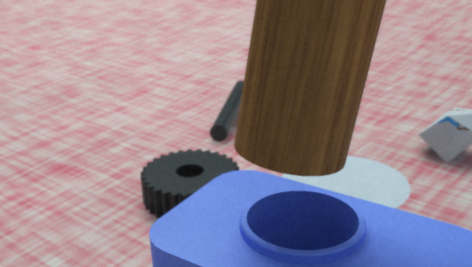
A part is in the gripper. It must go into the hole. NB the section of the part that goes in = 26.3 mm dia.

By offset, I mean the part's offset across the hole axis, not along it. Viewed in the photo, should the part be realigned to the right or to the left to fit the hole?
Right

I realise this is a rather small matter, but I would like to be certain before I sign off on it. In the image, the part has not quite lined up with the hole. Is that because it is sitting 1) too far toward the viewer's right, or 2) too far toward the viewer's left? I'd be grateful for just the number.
2

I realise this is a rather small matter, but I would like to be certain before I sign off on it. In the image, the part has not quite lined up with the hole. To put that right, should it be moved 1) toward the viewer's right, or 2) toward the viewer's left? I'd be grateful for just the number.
1

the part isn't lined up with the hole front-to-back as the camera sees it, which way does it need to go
forward, toward the camera

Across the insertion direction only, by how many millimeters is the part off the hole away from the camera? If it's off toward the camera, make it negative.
+1.3 mm

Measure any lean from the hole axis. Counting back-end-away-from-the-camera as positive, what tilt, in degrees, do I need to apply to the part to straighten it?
-5 degrees

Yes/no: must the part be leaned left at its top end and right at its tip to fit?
yes

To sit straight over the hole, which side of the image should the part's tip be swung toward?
Right
